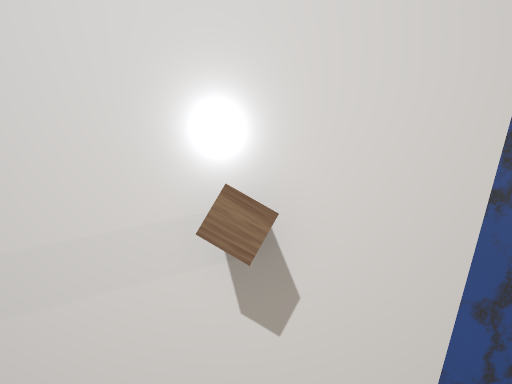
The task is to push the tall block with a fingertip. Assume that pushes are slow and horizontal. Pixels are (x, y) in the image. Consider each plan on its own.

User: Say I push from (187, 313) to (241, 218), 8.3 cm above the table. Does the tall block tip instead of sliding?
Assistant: Yes.

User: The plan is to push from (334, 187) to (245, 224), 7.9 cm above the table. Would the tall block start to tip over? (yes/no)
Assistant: yes

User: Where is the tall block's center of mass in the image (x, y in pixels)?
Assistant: (242, 227)
